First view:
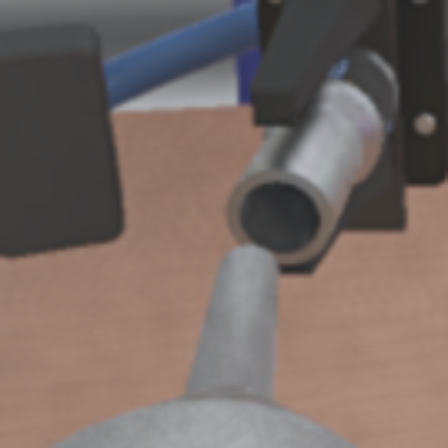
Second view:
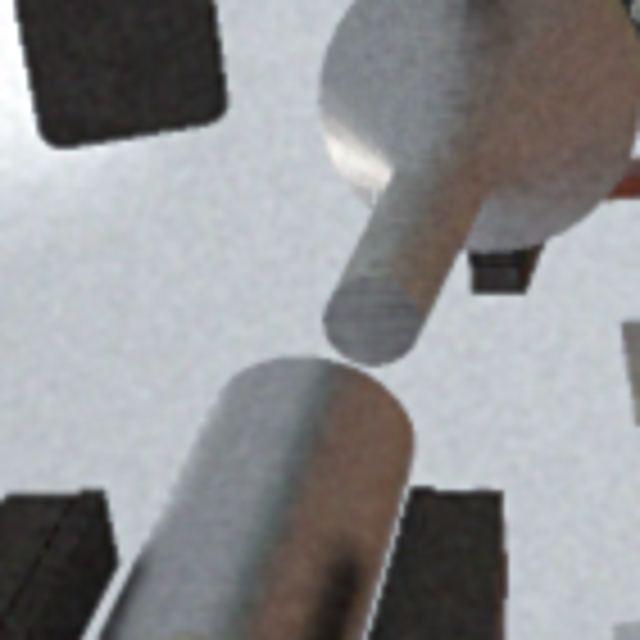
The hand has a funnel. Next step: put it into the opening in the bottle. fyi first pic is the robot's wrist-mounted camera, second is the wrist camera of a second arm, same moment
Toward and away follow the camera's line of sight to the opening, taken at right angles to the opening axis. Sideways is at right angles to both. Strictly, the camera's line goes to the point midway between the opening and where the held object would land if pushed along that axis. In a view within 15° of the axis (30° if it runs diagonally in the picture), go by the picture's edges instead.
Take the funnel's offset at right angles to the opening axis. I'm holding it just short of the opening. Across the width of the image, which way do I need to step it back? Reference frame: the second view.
To the left.

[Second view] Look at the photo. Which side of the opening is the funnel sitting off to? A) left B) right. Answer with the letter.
B

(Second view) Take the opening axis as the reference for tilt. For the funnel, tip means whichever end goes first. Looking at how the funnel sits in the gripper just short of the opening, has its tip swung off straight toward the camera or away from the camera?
Its tip has swung 11° toward the camera.

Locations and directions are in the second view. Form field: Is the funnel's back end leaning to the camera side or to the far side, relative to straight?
The back end leans 11° to the far side.

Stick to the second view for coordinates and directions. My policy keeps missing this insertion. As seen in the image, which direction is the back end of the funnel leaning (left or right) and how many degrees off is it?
Right, 3 degrees

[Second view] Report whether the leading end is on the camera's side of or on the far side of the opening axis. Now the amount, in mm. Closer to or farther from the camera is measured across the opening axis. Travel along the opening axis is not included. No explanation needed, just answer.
2 mm to the camera's side
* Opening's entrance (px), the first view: (279, 218)
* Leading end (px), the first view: (248, 271)
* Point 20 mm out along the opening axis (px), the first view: (247, 278)
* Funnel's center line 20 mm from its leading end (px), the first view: (238, 340)
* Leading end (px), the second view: (372, 322)
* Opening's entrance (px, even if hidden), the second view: (310, 440)
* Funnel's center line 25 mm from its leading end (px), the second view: (423, 219)
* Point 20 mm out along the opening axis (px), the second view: (364, 299)
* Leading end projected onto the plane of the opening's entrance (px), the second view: (334, 425)
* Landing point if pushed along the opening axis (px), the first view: (271, 229)

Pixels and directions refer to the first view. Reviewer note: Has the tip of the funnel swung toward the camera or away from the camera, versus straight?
The tip has swung 6° away from the camera.

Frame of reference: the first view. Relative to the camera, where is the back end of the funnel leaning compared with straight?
Toward the camera
